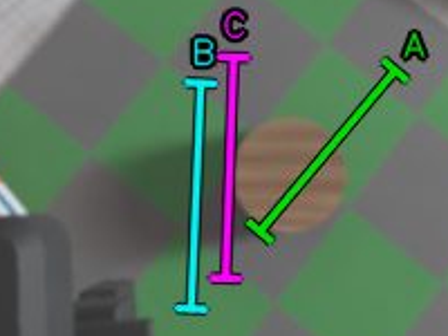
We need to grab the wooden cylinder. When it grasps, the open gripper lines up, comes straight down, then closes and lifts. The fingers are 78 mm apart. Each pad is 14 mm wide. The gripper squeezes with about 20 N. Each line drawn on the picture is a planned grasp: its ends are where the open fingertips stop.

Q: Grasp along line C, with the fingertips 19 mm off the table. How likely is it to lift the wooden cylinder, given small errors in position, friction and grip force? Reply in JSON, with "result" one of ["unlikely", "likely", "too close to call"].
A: {"result": "unlikely"}
